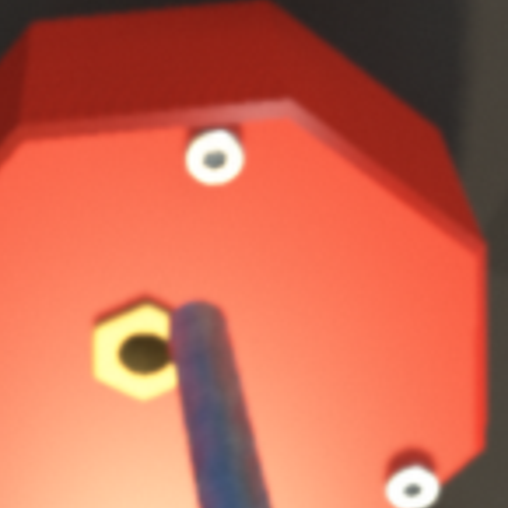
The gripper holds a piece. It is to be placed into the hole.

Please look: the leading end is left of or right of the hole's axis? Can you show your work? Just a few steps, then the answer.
Leading end at (196, 324), hole at (144, 354)
Gap along the axis ≈ 20.1 mm
Pushed straight in, it lands at (189, 224)
Its miss has a component of 50.0 px right
Scale that way ≈ 8.01 px/mm
Offset = 50.0 / 8.01 = 6.2 mm
Answer: Right

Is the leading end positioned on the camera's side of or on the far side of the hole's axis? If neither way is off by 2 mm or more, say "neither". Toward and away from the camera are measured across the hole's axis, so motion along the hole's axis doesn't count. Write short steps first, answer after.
Leading end at (196, 324), hole at (144, 354)
Gap along the axis ≈ 20.1 mm
Pushed straight in, it lands at (189, 224)
Its miss has a component of 127.9 px towards the camera
Scale that way ≈ 6.61 px/mm
Offset = 127.9 / 6.61 = 19.3 mm
Answer: Camera's side

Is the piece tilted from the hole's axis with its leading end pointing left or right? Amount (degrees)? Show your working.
Leading end at (196, 324)
20 mm back along its center line: (223, 453)
If it were straight, that would be at (205, 450)
The difference has a component of 18.1 px right
At about 10.4 px/mm, that's 18.1 / 10.4 = 1.7 mm
Its tail end leans asin(1.7 / 20) = 5° that way, so its leading end points left
Answer: 5 degrees left

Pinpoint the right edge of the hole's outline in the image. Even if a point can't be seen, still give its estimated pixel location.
(174, 353)

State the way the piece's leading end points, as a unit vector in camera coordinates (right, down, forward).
[-0.09, -0.46, 0.88]
